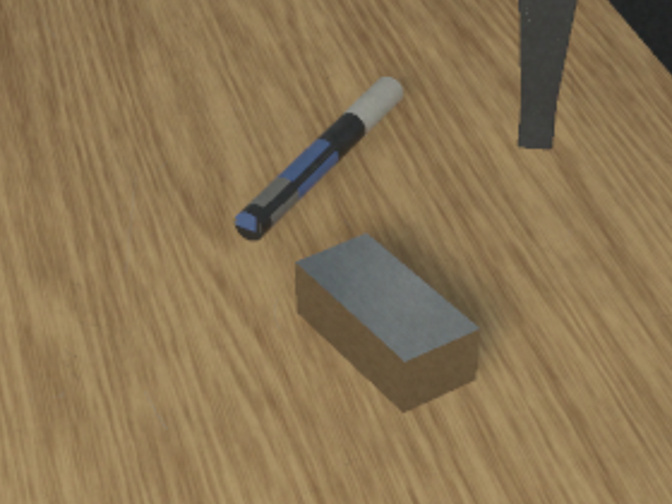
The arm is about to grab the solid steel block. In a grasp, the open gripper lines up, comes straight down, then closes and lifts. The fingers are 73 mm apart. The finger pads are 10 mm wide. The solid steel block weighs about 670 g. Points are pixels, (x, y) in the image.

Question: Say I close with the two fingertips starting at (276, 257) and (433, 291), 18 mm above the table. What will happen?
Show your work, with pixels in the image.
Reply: Way in: clear.
The fingers overlap it by 10 mm from their tips.
They meet a corner or a slope.
That's too steep for friction to hold.
Answer: It slips out as the fingers close.
